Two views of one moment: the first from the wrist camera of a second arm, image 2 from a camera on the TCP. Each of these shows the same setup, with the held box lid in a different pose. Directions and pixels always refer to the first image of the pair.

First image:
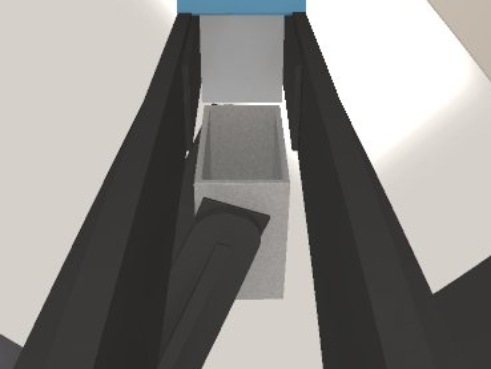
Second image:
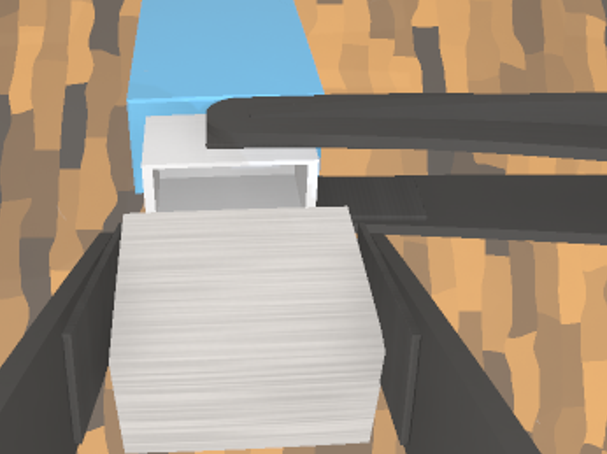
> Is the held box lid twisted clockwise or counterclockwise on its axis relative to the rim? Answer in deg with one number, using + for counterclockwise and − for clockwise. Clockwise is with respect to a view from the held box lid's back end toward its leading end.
0
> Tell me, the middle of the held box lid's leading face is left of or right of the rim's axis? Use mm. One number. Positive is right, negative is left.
0
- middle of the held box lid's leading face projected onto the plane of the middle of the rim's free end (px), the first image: (242, 70)
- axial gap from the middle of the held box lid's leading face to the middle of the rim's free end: 17 mm

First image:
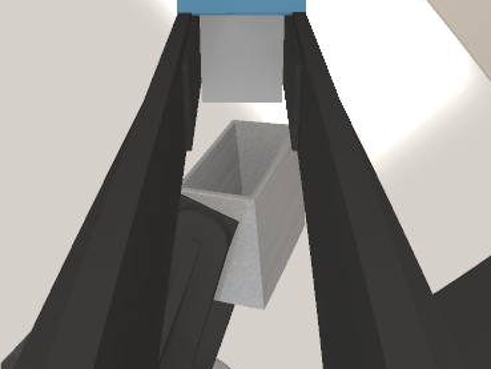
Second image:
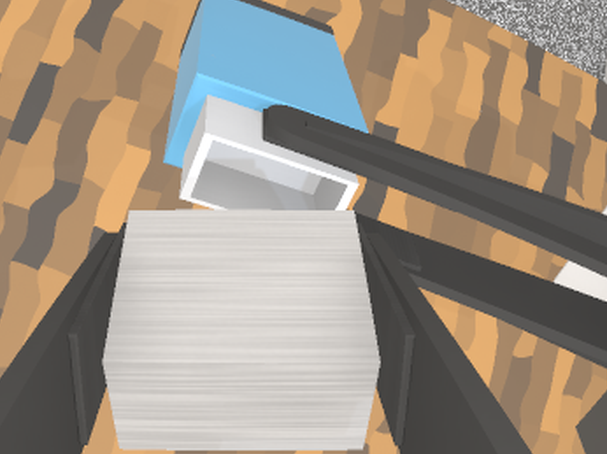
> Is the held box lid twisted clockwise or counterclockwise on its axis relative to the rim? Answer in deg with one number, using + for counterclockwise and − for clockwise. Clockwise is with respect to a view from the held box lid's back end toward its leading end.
21
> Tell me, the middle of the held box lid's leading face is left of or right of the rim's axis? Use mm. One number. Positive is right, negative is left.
0
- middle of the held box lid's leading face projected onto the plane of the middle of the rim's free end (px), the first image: (241, 59)
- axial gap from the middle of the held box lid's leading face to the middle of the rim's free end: 25 mm
